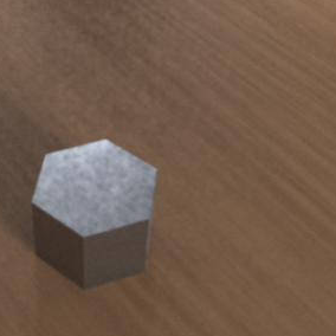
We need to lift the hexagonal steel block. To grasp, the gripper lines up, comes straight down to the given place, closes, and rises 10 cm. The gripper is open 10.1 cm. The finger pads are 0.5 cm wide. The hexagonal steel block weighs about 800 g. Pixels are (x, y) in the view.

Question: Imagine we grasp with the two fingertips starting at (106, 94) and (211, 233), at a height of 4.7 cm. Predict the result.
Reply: The fingers miss it, and close on air.
